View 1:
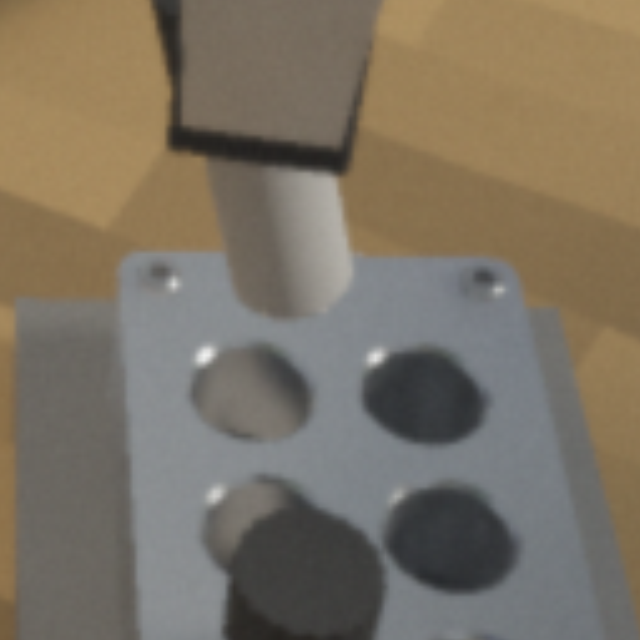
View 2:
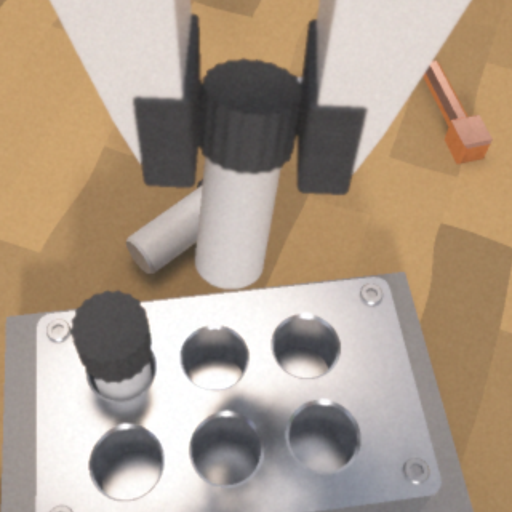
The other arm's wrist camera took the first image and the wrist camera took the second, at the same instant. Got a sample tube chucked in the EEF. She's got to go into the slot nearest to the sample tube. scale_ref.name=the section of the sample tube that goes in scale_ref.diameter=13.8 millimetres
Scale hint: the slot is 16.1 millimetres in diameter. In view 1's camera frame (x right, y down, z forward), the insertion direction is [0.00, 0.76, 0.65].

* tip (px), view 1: [293, 282]
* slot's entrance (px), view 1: [267, 531]
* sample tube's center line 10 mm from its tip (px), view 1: [279, 216]
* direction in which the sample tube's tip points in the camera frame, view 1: [0.24, 0.81, 0.54]
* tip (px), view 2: [228, 266]
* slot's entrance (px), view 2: [214, 356]
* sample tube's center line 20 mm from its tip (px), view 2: [238, 192]
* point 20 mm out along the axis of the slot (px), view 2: [214, 321]
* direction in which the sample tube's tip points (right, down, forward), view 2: [-0.10, 0.75, 0.66]
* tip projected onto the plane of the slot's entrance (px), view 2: [227, 350]
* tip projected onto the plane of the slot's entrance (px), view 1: [256, 509]

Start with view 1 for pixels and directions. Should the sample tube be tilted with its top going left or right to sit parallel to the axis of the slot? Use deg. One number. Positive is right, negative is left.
16

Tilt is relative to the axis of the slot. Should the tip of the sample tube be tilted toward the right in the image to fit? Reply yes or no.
no

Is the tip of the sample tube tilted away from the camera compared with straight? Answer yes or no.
no

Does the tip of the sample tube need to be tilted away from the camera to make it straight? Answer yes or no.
yes

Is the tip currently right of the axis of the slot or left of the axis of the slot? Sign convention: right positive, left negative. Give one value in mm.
-1.9

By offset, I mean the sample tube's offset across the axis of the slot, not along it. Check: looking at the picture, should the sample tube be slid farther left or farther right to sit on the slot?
Farther right

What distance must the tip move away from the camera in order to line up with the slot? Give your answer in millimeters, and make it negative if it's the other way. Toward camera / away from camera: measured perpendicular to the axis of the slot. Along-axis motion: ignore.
-3.0

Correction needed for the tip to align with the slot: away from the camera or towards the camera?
towards

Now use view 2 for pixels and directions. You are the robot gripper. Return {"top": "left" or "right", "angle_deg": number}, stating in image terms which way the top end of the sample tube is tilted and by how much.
{"top": "right", "angle_deg": 5}

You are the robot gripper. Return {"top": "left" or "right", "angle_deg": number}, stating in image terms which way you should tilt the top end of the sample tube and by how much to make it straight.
{"top": "left", "angle_deg": 5}

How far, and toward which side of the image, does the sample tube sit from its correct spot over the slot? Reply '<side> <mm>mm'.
right 3.2mm

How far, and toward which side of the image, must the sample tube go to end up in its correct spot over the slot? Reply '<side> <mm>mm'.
left 3.2mm
